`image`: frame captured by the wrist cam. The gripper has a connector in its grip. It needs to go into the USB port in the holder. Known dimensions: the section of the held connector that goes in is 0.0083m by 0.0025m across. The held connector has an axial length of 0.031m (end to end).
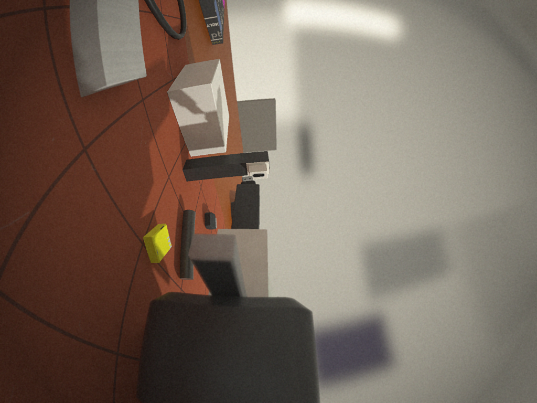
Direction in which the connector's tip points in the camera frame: [-0.18, -0.70, 0.70]

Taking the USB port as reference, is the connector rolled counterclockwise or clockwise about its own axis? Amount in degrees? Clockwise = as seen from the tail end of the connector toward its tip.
Hard to tell from this view: probably between 11° clockwise and 17° counterclockwise. I'd look again from closer, or from another side.

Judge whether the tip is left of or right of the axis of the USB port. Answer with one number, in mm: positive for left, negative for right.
+8.8

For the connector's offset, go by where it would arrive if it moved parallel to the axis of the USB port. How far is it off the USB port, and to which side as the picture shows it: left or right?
8.8 mm to the left
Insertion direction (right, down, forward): [-0.08, -0.71, 0.70]

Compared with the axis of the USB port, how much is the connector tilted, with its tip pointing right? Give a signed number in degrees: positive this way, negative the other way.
-6

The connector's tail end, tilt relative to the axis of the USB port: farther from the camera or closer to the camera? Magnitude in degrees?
Unclear from this view: probably between 25° closer and 6° farther. A closer look or another angle would help.

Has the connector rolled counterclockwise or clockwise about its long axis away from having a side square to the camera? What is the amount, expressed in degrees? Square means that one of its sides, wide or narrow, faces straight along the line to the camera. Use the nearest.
Unclear from this view: probably between 8° clockwise and 20° counterclockwise. A closer look or another angle would help.
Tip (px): [247, 177]
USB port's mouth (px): [258, 175]
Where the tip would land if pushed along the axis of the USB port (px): [247, 176]
